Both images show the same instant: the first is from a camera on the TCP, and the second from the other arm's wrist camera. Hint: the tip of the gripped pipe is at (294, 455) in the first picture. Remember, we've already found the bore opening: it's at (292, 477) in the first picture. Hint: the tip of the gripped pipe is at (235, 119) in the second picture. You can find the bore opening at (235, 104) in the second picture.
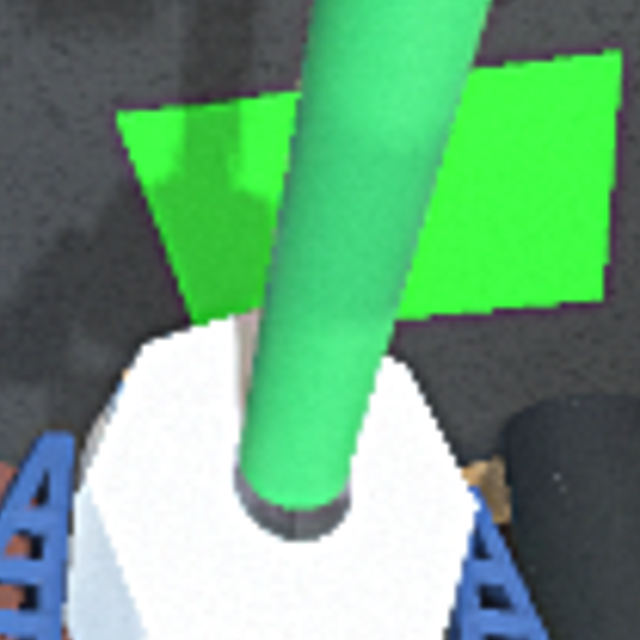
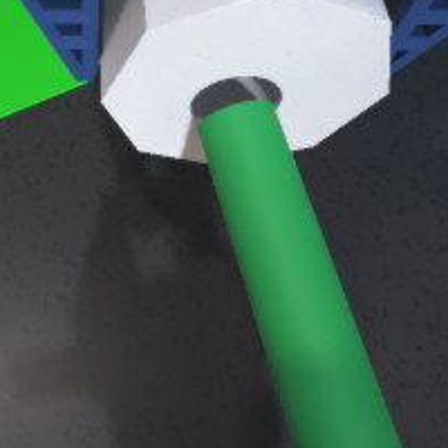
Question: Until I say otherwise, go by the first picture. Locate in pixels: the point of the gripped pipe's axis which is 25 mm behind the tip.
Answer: (315, 366)

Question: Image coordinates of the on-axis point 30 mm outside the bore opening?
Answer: (365, 407)

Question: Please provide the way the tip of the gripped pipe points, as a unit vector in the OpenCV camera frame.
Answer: [0.00, 0.67, 0.75]

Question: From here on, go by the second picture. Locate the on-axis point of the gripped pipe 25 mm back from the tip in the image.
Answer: (273, 232)

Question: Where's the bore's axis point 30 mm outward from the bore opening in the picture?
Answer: (258, 238)

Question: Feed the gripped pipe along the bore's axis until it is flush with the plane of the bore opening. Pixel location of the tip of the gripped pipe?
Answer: (233, 110)

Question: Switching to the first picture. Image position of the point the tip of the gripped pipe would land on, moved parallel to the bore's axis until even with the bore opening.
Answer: (290, 460)

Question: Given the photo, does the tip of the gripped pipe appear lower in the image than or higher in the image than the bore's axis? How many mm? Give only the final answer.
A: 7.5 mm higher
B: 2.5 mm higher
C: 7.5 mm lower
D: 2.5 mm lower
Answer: B

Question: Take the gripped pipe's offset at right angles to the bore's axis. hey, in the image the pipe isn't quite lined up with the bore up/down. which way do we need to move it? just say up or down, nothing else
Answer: down

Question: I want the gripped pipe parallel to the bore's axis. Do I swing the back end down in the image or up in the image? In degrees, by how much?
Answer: 9° down

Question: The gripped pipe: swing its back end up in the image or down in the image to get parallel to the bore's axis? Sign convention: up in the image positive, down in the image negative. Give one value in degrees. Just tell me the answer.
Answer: -9

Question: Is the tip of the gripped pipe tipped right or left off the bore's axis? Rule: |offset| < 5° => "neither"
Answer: Right

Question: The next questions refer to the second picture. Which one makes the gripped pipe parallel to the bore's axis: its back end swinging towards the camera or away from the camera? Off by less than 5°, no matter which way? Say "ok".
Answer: Towards

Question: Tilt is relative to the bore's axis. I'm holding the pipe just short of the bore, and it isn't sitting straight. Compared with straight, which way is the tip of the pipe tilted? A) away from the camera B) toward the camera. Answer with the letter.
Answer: B
